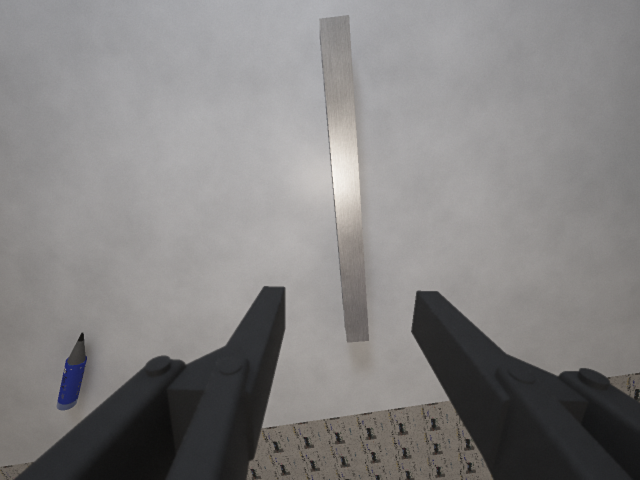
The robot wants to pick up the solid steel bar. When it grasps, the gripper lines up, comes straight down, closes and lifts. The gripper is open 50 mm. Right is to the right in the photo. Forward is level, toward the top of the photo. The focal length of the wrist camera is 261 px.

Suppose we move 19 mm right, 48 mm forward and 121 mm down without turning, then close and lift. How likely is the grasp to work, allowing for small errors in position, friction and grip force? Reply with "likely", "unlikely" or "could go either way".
likely

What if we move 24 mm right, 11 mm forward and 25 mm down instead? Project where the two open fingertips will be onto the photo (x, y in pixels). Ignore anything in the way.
(343, 261) and (449, 264)

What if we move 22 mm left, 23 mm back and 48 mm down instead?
(260, 301) and (345, 304)

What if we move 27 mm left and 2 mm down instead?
(219, 306) and (344, 309)

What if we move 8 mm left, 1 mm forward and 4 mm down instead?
(266, 302) and (390, 305)

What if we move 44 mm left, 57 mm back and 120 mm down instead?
(256, 297) and (312, 299)

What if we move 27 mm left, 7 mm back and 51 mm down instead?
(251, 275) and (336, 277)

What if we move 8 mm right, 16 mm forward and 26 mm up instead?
(299, 301) and (479, 307)
